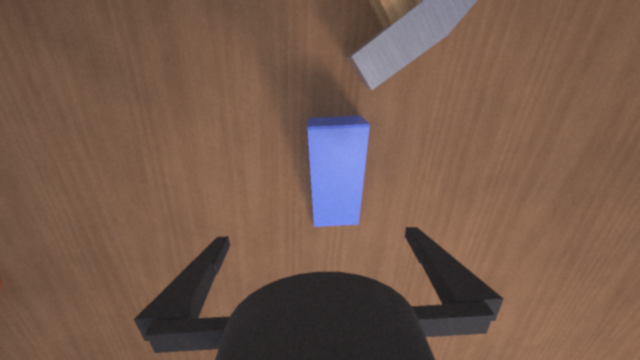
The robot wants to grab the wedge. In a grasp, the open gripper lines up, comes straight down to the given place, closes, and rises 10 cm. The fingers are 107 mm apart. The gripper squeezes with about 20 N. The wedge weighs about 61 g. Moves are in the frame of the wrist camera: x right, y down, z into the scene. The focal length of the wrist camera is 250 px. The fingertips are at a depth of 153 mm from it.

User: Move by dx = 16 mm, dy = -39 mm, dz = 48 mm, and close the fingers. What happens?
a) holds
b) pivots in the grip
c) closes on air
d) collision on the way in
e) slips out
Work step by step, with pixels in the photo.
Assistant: Open fingertips: [271, 177] and [404, 171]
Their height above the table: 10 mm
Way in: clear.
The fingers overlap it by 10 mm from their tips.
Width at the pads: 40 mm
Once gripped, the pads press on it head-on.
Weight: about 61 g
Center of mass: [336, 165], 8 mm horizontally from the middle of where it's gripped
The pads can hold that.
Answer: a
